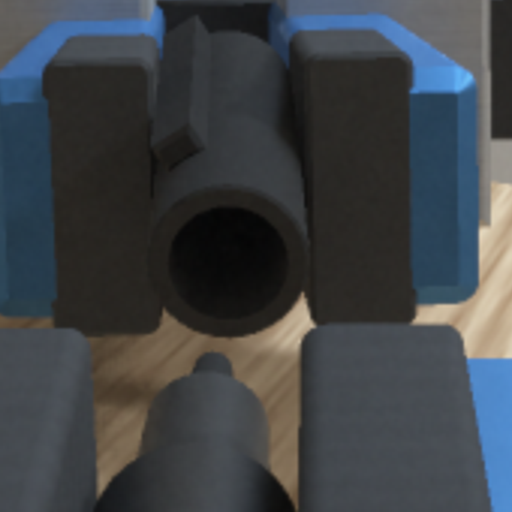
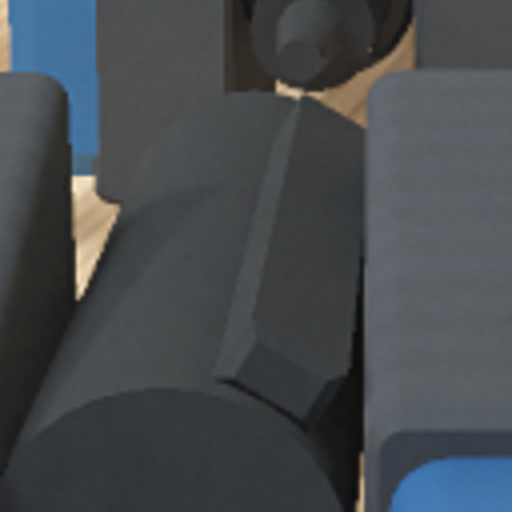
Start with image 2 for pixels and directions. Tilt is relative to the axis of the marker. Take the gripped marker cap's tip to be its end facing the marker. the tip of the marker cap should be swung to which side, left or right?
right
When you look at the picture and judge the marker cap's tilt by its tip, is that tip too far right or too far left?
The tip is too far left.
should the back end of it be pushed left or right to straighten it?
left
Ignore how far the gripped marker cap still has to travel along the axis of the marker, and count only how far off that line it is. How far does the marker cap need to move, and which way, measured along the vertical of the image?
2.4 mm toward the top
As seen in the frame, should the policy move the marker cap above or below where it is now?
Above
